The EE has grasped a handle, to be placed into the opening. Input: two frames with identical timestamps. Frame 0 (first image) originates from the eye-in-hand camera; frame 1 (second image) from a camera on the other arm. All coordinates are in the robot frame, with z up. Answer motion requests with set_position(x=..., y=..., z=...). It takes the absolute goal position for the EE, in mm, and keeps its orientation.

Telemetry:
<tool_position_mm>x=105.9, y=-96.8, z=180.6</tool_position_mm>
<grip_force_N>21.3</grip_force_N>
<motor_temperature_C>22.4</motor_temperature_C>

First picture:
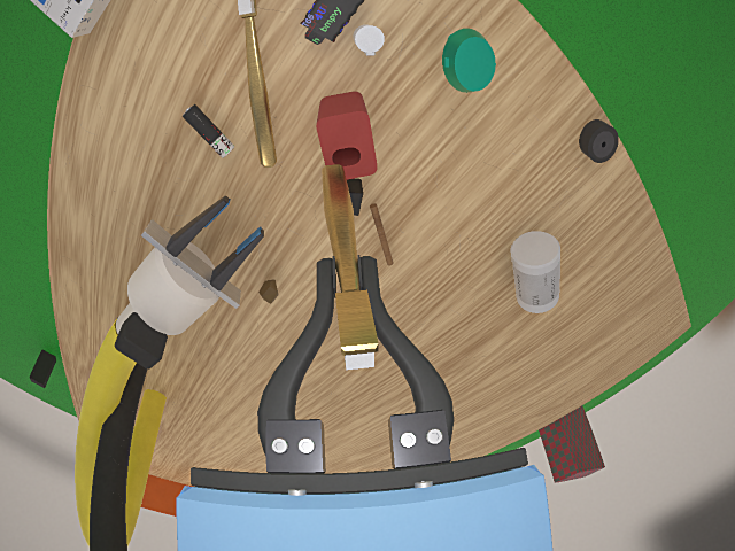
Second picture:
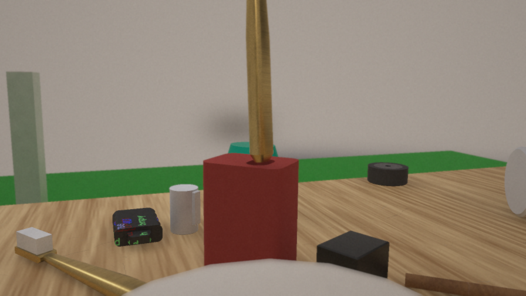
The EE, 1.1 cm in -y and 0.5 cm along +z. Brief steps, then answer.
Now at x=105.9, y=-96.8, z=180.6
Move by x=0.0, y=-11.0, z=5.0
x: 105.9 + 0.0 = 105.9
y: -96.8 - 11.0 = -107.8
z: 180.6 + 5.0 = 185.6
=> set_position(x=105.9, y=-107.8, z=185.6)
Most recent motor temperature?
22.4 C
